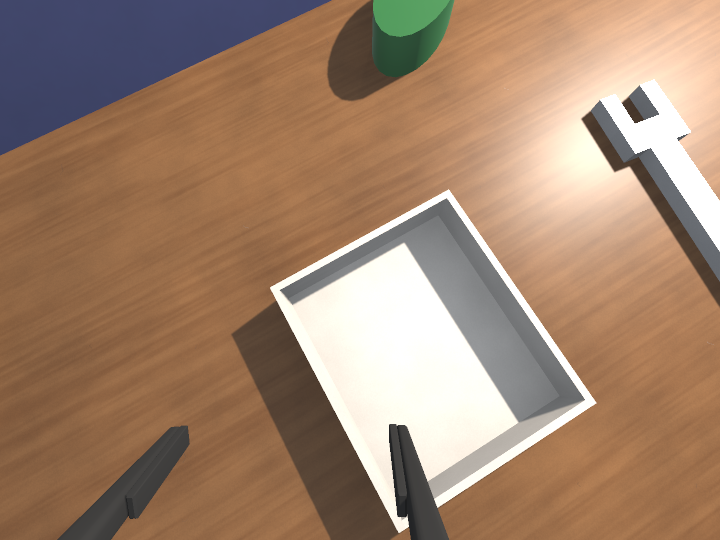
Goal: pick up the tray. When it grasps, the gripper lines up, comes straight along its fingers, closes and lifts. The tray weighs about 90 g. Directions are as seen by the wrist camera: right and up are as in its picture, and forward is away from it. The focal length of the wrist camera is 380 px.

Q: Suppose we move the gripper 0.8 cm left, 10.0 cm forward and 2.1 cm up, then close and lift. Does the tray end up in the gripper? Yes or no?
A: Yes

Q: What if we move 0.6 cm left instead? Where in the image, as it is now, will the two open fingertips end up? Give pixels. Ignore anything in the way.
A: [170, 434] and [369, 432]

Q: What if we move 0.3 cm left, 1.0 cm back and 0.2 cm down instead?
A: [165, 456] and [383, 455]

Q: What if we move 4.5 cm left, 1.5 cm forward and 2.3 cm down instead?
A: [84, 480] and [261, 479]
